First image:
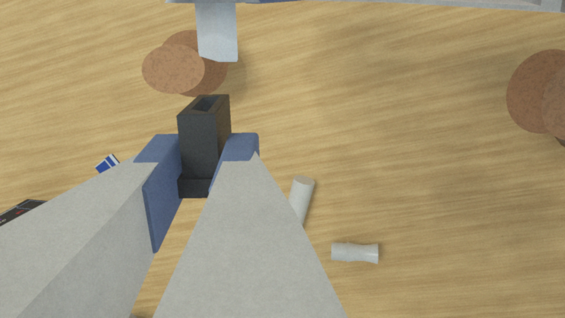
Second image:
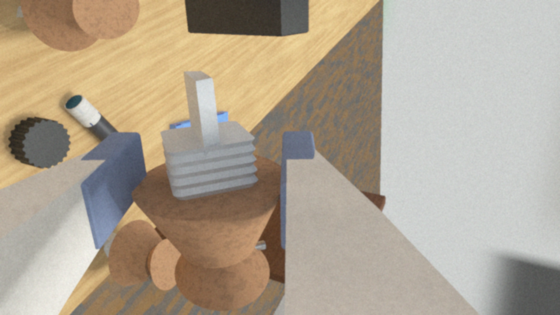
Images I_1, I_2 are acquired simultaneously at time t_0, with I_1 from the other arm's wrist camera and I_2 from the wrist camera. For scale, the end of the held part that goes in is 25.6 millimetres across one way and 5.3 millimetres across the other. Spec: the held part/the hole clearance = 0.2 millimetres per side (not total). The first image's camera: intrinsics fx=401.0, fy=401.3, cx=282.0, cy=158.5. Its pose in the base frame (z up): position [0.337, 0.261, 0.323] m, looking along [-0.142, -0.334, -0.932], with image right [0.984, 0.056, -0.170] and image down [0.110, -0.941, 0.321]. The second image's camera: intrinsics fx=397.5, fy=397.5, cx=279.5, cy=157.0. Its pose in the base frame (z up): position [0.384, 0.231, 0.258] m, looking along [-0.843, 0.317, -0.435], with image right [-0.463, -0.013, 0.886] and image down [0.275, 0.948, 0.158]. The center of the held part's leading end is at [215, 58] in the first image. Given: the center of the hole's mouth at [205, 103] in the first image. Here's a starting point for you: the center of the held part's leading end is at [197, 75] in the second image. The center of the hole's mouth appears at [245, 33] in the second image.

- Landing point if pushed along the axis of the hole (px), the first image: [217, 92]
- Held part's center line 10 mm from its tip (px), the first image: [213, 28]

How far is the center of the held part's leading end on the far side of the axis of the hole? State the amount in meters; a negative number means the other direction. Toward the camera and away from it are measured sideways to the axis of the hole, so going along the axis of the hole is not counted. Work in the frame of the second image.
+0.013

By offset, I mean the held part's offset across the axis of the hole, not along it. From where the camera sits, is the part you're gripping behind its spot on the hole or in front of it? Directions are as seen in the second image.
Behind

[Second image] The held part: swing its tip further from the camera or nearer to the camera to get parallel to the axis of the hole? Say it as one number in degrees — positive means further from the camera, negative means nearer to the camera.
-2

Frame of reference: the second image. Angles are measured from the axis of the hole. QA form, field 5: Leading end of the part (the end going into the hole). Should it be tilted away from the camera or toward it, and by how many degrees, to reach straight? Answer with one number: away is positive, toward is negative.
-2°

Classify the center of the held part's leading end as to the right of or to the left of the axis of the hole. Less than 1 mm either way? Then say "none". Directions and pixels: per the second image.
Left
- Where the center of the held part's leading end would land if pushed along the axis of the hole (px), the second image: [193, 31]

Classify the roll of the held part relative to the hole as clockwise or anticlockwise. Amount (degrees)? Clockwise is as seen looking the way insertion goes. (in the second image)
32° anticlockwise

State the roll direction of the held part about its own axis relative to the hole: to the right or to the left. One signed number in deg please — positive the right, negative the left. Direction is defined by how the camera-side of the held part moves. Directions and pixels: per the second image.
-32
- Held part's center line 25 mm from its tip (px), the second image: [207, 154]
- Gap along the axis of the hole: 0.012 m
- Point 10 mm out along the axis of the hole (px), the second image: [247, 72]

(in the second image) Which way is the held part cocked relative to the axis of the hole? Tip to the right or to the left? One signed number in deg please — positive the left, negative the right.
+1

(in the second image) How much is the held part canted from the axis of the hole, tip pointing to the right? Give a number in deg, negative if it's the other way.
-1

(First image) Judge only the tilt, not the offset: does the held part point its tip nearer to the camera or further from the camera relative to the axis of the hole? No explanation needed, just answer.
Further

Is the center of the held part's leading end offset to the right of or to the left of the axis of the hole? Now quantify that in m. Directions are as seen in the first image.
0.004 m right

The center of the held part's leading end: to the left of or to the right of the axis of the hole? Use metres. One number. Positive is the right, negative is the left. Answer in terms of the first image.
+0.004
